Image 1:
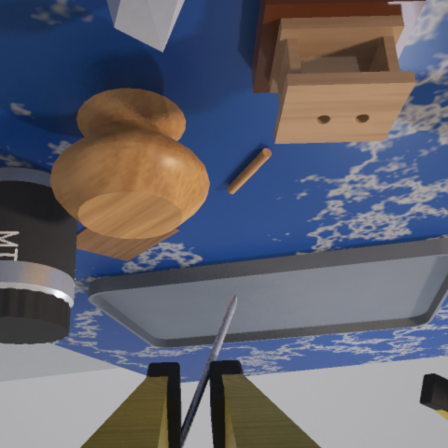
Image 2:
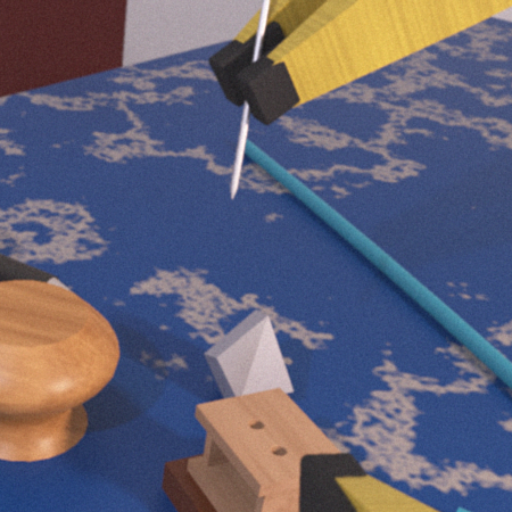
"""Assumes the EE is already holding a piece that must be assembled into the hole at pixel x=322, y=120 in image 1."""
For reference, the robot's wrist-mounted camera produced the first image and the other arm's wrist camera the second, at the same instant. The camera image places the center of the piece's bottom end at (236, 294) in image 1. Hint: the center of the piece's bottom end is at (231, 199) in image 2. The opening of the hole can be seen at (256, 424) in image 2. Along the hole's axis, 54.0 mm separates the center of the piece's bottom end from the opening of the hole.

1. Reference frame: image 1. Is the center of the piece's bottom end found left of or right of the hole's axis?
Left
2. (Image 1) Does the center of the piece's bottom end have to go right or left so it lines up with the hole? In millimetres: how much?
28.1 mm right
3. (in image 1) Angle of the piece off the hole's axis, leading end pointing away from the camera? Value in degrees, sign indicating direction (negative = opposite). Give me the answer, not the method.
20
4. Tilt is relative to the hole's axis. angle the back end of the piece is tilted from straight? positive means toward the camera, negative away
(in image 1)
+20°
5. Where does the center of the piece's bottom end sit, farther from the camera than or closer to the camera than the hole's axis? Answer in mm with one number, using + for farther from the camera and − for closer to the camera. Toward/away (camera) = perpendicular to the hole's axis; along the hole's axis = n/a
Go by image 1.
-5.5
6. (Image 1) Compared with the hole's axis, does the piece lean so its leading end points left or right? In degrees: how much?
18° right
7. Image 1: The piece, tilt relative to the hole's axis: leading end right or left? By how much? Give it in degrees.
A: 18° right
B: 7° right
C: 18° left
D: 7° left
A
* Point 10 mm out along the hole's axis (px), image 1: (326, 148)
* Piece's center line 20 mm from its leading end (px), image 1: (212, 358)
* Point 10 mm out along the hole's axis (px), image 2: (261, 394)
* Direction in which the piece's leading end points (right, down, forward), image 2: [-0.16, 0.98, 0.11]
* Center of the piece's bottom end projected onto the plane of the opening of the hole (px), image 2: (207, 366)
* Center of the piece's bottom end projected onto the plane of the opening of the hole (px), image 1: (226, 122)
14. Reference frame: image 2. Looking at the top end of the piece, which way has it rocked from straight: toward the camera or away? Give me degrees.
Away from the camera, 26°
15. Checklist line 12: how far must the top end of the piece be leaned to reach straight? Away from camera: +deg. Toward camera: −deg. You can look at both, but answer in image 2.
-26°
